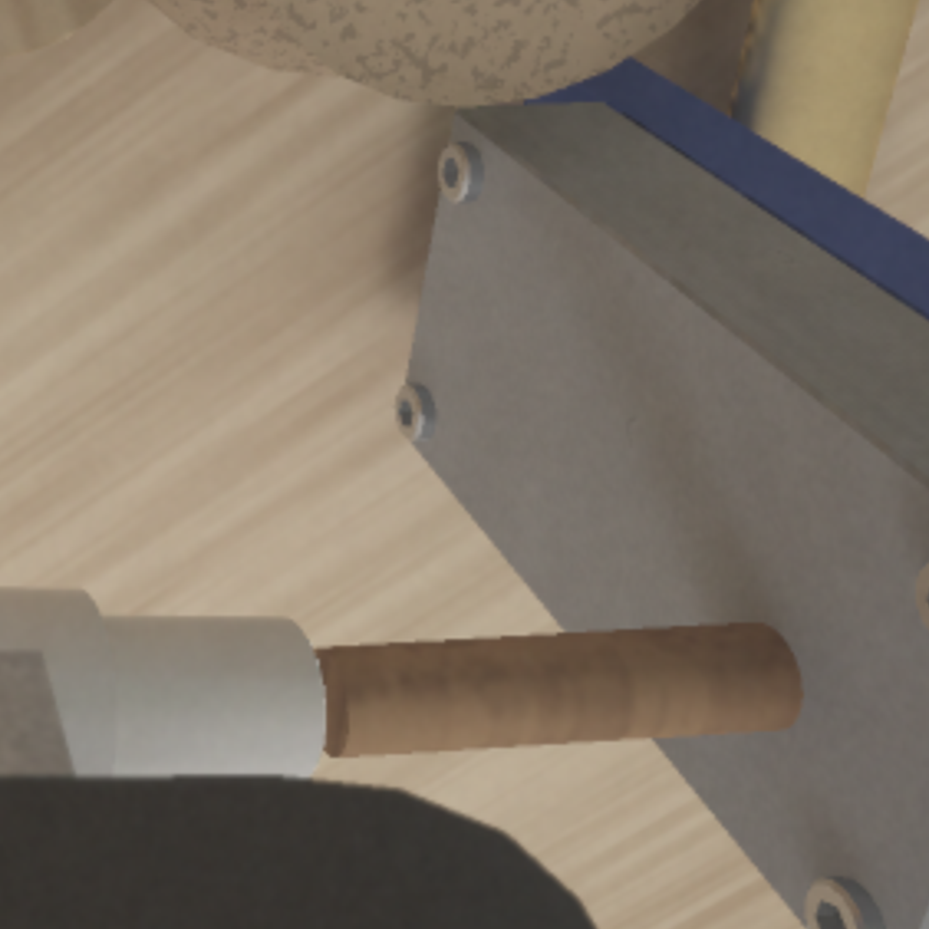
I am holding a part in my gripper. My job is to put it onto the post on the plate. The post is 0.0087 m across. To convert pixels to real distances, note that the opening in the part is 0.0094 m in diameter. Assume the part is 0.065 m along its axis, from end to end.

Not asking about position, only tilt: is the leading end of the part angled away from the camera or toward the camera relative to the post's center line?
away
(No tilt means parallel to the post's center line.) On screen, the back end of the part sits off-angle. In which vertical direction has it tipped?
Up
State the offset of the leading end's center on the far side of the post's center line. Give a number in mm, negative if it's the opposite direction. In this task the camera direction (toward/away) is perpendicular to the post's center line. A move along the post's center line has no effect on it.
-4
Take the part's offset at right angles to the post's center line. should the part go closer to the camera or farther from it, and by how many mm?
farther from the camera, 4 mm
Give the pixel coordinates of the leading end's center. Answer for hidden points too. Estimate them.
[291, 699]
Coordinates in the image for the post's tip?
[325, 702]
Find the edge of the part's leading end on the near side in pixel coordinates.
[326, 697]
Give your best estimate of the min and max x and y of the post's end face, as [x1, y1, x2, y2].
[303, 647, 348, 758]
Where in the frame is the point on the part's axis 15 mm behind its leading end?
[107, 698]
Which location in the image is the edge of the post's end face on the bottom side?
[334, 758]
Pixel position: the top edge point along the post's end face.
[317, 647]
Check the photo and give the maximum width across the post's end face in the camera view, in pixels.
112 px
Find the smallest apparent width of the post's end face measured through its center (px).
41 px
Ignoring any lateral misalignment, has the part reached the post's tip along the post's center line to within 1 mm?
no
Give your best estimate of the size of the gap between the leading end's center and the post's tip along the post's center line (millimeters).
4 mm
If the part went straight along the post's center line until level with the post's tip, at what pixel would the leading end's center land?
[343, 696]
